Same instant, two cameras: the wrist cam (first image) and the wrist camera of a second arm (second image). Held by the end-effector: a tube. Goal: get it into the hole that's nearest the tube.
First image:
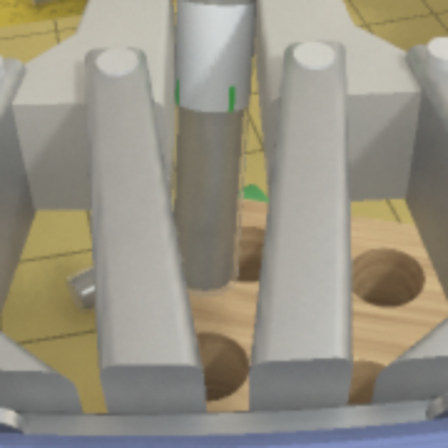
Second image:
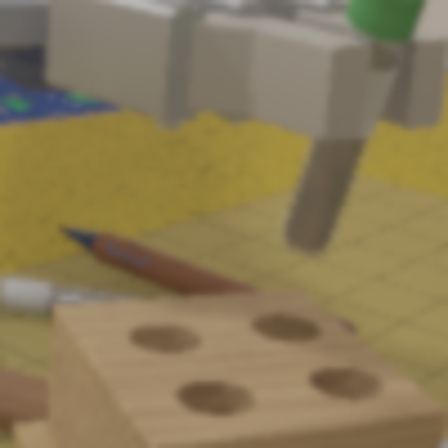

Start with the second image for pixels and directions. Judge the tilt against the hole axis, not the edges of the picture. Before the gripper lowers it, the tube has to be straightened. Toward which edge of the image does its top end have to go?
Left

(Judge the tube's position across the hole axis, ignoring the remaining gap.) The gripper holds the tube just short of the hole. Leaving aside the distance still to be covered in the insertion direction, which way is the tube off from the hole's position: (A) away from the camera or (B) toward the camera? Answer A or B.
B

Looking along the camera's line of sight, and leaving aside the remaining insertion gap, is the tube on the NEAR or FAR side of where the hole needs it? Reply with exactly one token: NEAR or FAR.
NEAR

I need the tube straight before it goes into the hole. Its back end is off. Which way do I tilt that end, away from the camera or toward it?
Away from the camera.

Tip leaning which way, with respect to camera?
Away from the camera.

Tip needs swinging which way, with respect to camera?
Toward the camera.

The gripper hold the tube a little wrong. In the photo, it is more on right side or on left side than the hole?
Right side

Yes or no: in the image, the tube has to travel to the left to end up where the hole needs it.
Yes

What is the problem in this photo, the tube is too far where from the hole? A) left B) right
B
